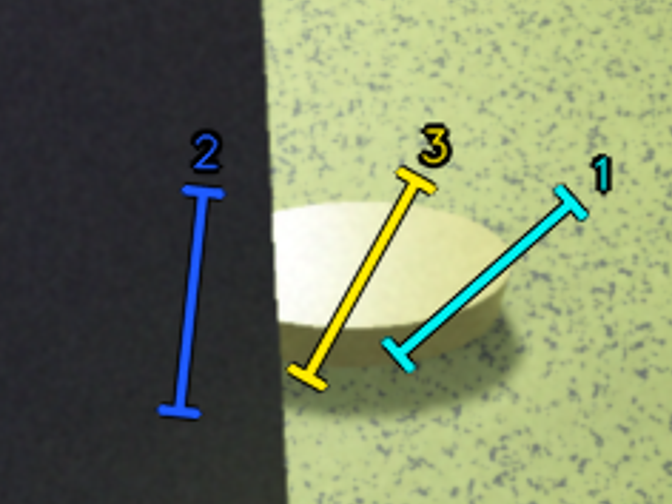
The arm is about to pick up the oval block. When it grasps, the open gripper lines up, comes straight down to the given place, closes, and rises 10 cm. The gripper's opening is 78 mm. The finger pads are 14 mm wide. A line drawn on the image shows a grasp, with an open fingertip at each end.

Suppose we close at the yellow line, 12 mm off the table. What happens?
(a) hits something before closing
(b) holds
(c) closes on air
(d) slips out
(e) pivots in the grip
b
